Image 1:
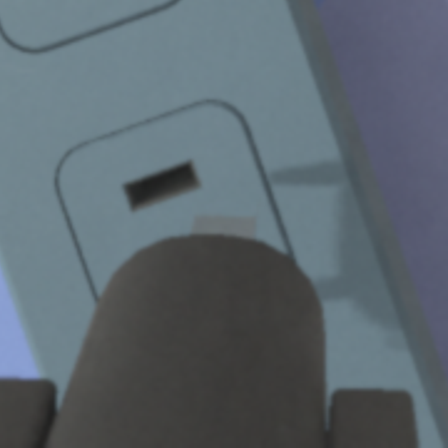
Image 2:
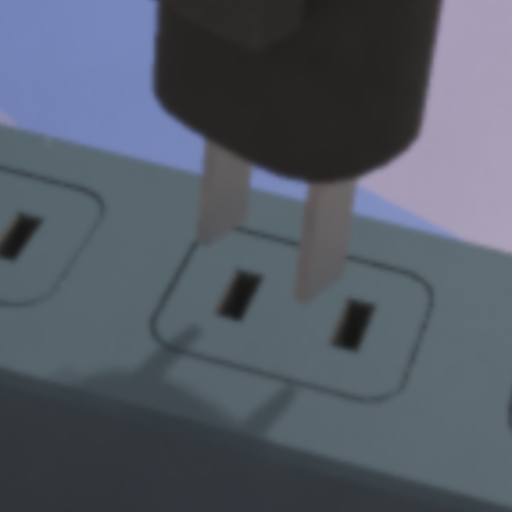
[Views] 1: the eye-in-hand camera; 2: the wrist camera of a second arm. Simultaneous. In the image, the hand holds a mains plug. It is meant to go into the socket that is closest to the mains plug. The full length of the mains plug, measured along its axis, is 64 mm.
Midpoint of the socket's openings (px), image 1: [181, 240]
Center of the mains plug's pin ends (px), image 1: [222, 283]
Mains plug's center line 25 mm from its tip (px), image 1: [201, 412]
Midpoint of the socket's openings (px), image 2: [295, 309]
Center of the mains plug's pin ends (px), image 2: [269, 261]
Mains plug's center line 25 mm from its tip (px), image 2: [292, 52]
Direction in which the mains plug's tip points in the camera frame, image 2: [-0.12, 0.83, 0.54]
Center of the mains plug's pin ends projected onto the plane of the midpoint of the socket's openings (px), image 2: [261, 330]
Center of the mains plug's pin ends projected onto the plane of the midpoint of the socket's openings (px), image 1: [228, 246]
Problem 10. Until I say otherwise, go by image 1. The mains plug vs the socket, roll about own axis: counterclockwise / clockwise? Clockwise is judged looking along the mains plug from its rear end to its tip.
Clockwise
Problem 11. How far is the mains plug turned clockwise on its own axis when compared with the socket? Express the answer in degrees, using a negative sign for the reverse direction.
22
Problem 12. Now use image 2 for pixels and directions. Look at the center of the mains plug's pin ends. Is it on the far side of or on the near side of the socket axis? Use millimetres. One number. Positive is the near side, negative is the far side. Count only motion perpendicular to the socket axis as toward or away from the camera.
4.0
